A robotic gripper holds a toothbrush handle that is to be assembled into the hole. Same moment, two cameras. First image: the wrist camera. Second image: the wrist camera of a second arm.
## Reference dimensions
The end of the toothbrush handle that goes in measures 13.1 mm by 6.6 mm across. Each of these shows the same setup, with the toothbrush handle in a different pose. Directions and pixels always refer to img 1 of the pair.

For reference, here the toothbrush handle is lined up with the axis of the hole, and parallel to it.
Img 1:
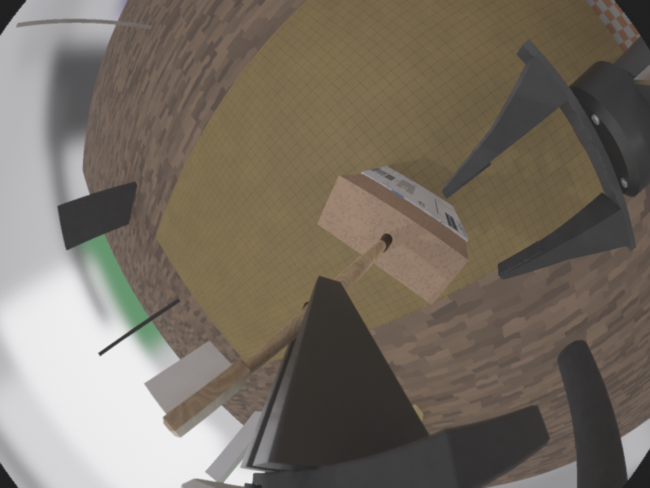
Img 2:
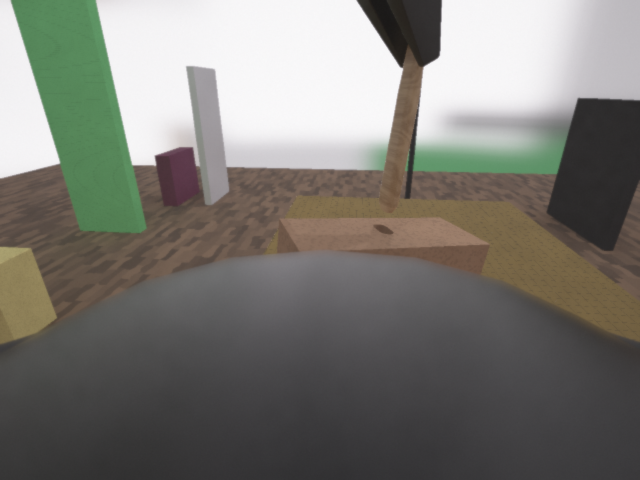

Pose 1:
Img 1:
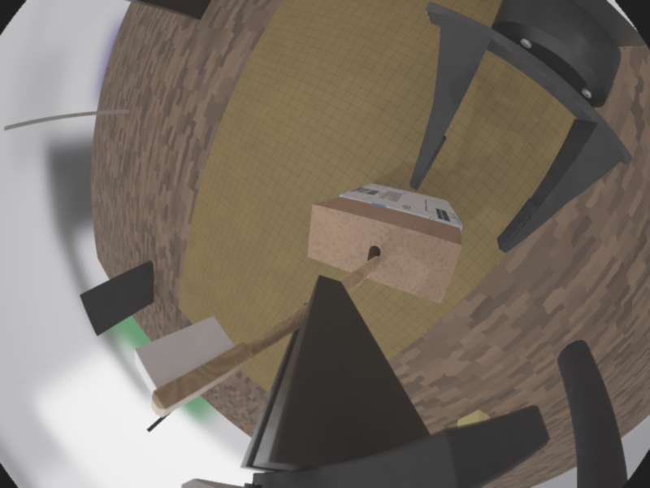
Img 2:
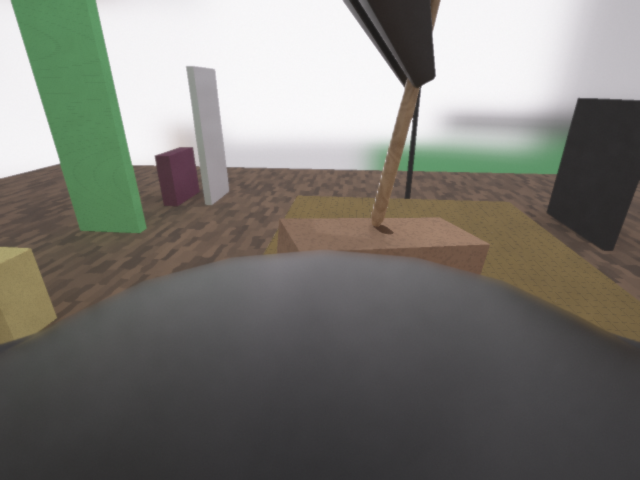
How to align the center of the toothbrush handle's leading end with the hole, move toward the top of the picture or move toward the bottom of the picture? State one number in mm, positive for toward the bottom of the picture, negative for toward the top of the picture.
-4
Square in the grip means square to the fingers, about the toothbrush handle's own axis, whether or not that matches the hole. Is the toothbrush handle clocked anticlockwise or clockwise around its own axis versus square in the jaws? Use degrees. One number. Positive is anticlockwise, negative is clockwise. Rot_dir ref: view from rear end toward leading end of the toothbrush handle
-10.7
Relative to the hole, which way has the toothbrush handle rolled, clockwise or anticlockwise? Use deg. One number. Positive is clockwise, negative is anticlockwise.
29.4
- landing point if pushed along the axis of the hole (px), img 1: [376, 262]
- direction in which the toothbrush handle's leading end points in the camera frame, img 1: [0.49, -0.15, 0.86]
